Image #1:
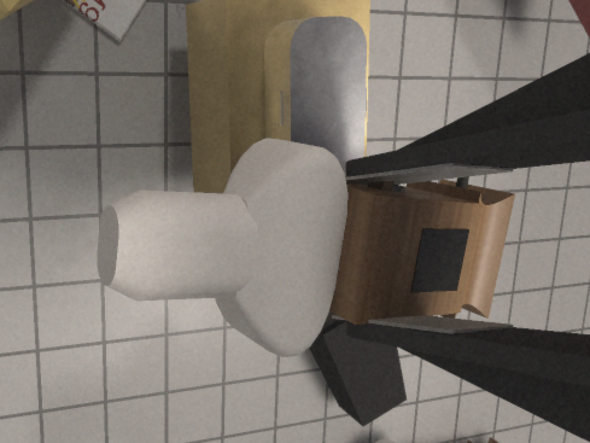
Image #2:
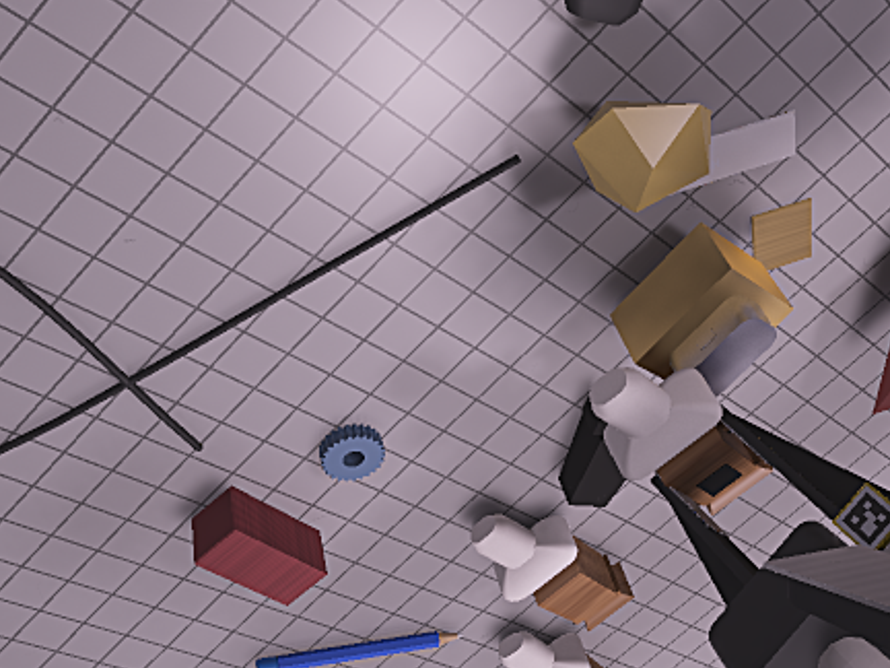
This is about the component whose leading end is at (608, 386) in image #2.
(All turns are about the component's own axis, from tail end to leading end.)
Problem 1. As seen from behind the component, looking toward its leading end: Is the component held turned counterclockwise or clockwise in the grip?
counterclockwise
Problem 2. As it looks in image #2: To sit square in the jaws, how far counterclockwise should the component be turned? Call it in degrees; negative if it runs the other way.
14.1
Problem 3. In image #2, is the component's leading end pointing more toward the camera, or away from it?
toward
